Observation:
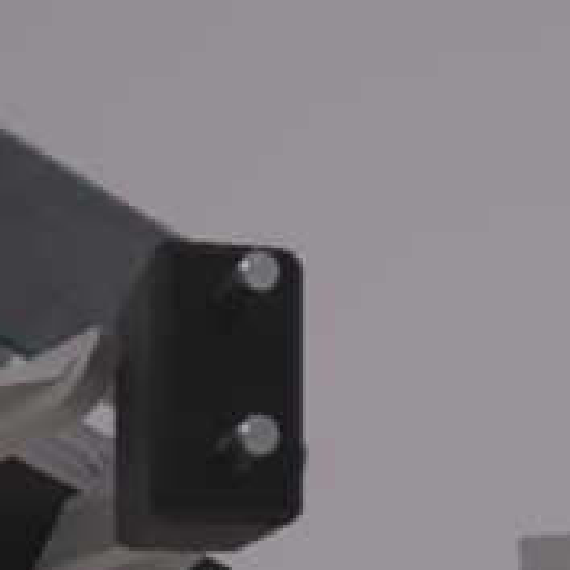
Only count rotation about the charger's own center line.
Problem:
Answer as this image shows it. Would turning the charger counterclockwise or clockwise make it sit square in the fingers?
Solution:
Clockwise
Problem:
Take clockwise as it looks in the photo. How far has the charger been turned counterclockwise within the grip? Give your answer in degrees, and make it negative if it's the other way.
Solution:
25
